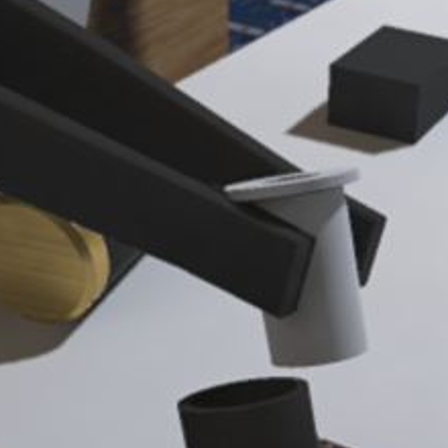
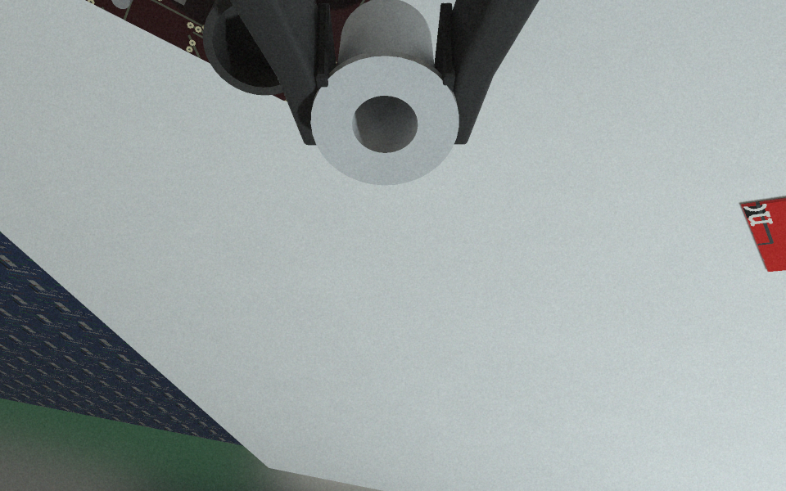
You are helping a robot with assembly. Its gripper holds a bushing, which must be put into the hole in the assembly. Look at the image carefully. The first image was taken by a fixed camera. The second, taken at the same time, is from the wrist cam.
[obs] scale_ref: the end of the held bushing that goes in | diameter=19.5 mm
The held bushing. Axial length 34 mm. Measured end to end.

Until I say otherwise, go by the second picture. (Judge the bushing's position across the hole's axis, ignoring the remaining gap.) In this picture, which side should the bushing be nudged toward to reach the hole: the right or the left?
It should be nudged toward the left.
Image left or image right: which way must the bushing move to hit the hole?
Image left
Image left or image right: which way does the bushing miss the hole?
Image right
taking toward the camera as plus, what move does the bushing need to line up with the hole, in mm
-6 mm
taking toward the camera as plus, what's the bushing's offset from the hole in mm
+6 mm
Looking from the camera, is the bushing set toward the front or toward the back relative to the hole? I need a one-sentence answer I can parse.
It is set toward the front.
